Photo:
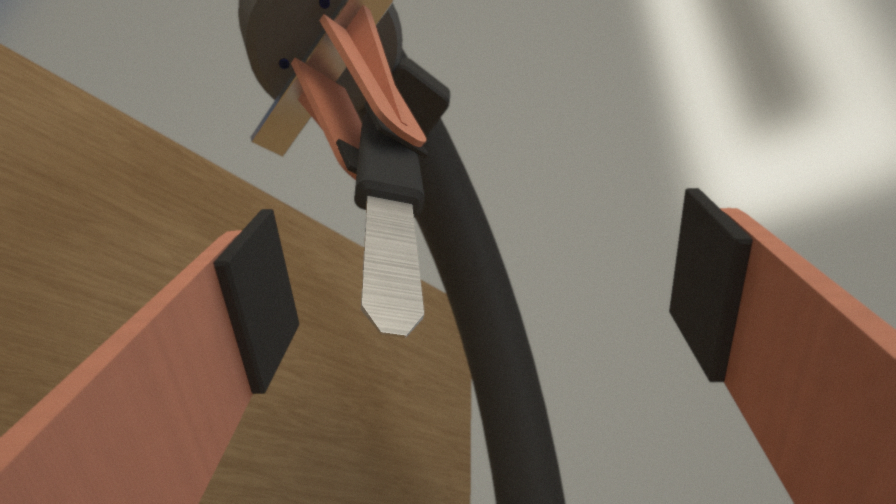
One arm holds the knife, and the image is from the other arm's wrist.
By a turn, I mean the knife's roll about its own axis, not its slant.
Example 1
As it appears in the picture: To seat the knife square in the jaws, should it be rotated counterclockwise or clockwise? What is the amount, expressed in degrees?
25° clockwise
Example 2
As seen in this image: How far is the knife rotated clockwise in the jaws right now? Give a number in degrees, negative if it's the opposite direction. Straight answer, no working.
-25
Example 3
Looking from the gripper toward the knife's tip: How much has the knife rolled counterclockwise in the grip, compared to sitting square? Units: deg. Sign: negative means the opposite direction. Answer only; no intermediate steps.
-25
